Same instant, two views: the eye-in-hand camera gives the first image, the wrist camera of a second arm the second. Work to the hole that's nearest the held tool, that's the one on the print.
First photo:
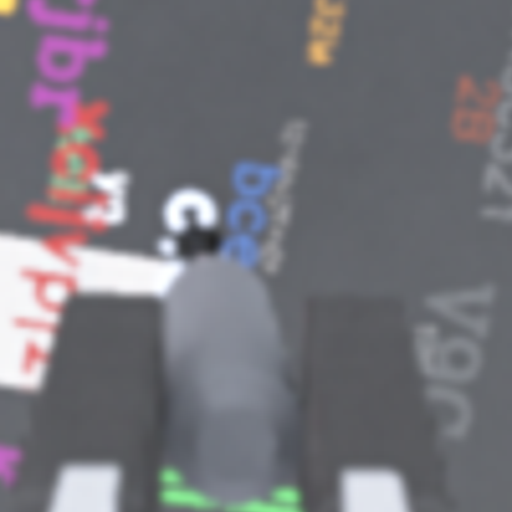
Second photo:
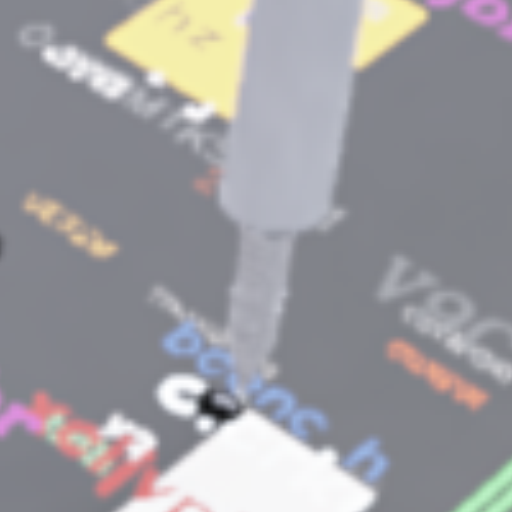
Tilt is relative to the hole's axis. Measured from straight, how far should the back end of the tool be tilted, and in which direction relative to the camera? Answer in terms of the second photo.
4°, toward the camera

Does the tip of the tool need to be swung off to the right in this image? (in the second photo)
No.

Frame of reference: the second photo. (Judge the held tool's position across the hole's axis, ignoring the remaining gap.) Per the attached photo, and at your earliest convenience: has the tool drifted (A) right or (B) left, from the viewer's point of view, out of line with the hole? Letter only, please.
A

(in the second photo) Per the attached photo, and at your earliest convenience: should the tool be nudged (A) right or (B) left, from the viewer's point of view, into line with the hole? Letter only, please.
B
